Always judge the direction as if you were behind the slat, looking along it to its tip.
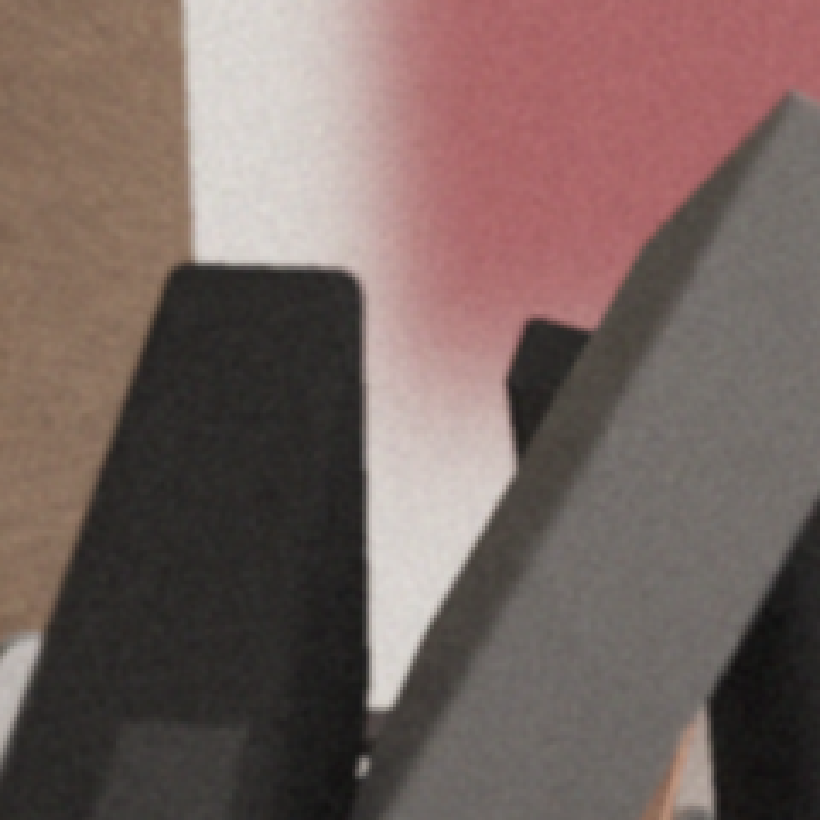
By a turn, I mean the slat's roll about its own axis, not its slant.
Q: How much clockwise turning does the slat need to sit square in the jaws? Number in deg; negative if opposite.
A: -28

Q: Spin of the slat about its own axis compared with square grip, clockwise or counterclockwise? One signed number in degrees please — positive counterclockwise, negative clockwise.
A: -28

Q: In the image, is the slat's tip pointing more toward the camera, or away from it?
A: away
